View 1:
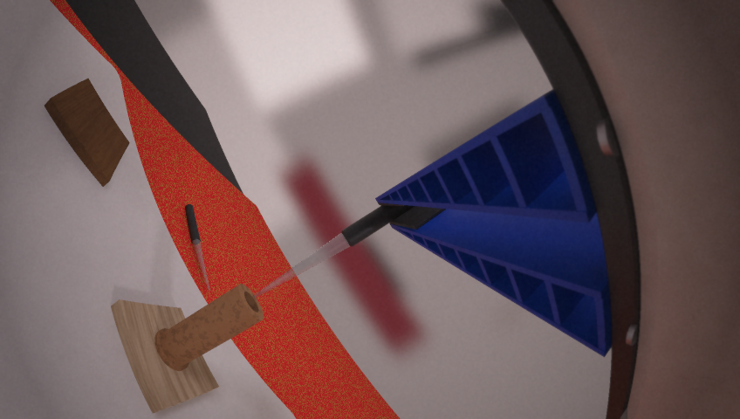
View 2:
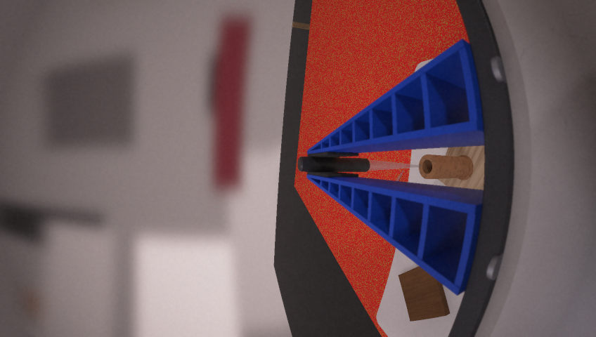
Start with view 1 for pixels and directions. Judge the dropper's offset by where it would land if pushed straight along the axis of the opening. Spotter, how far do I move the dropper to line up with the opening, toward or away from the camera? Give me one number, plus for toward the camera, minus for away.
+7.9 mm

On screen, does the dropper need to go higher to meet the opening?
No

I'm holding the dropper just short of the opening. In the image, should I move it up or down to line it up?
down

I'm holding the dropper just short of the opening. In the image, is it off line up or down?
up
